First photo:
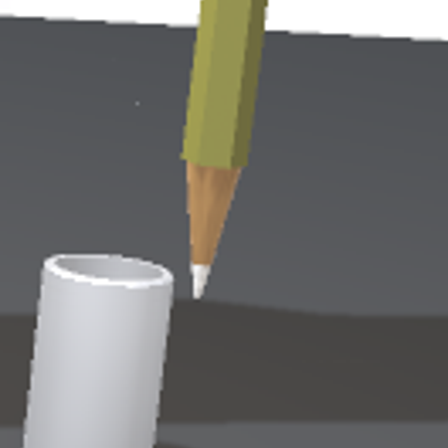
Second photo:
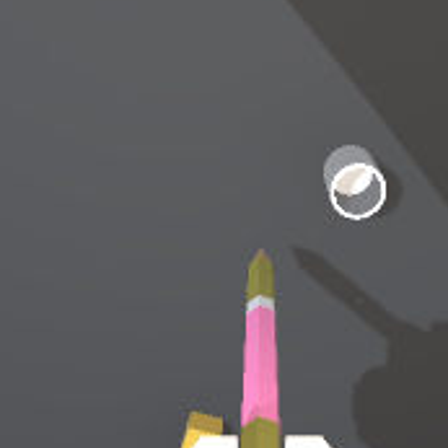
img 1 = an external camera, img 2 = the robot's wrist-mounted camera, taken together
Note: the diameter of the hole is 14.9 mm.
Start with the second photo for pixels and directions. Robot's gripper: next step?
Shift the held pencil 33.1 mm to the right and 11.2 mm toward the viewer. Then slide it straight in.
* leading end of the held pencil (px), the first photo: (197, 297)
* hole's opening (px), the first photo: (109, 267)
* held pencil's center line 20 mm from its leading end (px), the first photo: (216, 141)
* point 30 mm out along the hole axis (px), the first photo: (134, 50)
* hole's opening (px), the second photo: (358, 191)
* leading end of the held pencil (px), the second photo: (261, 250)
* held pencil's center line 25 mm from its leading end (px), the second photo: (261, 278)
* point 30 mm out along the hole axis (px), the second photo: (369, 219)
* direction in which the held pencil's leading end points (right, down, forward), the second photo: [0.00, -0.43, 0.90]
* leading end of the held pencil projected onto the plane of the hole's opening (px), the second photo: (261, 246)
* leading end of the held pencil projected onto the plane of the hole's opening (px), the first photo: (193, 331)

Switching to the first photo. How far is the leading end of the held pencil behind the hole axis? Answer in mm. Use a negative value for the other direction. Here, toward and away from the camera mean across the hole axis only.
-32.9

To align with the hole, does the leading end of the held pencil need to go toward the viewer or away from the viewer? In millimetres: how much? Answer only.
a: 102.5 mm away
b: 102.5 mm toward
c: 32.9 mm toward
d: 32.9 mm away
d
